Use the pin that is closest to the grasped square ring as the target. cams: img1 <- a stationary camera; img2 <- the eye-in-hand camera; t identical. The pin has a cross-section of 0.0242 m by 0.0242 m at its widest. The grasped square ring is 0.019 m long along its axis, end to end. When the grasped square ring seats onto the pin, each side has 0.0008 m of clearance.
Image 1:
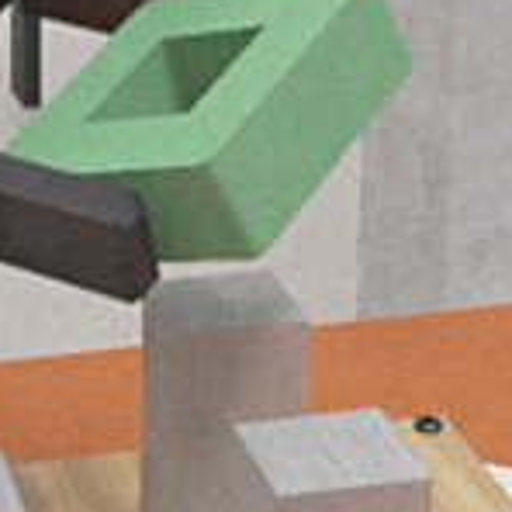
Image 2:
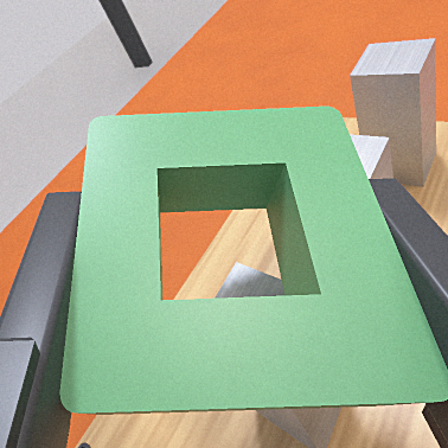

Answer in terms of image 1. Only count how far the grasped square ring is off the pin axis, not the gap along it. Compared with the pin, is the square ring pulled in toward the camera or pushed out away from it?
Pushed out

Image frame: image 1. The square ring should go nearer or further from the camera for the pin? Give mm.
Nearer, 0.8 mm.

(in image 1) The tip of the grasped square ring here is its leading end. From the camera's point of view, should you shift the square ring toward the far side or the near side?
The near side

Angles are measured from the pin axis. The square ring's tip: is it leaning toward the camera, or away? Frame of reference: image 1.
away

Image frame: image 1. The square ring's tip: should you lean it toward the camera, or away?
toward

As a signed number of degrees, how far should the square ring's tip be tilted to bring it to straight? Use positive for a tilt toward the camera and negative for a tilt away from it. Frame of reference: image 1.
+9°

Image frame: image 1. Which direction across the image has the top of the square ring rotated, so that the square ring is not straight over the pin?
Left

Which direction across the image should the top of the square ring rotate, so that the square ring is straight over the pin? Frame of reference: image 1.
Right
